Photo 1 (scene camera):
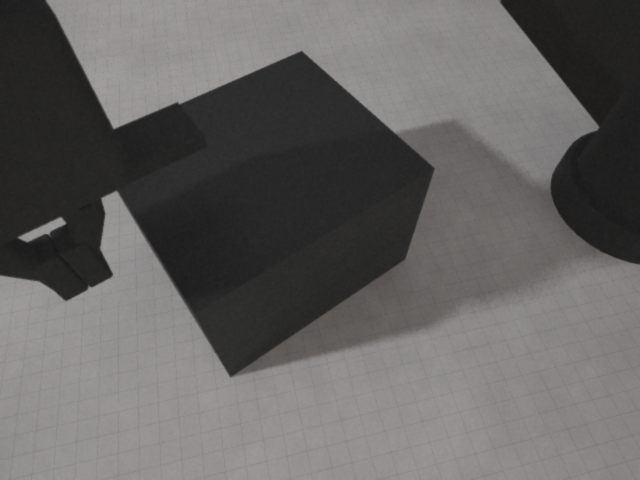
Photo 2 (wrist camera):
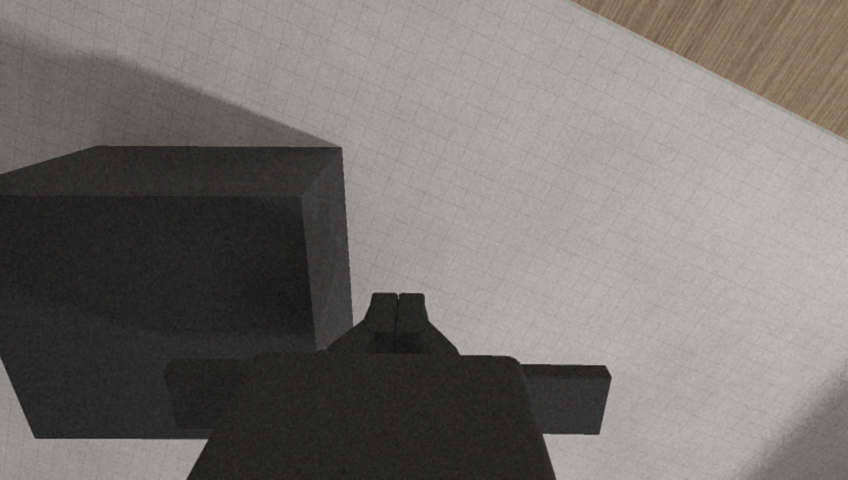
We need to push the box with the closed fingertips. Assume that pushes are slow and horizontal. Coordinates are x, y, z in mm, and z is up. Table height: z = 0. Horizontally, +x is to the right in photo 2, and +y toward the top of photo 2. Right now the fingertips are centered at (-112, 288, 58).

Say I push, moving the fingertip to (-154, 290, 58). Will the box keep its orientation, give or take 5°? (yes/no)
yes

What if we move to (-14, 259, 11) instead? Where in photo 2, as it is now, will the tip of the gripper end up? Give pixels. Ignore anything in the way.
(602, 306)

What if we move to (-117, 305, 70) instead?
(381, 281)

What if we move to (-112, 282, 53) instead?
(399, 313)

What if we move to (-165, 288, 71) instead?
(247, 324)
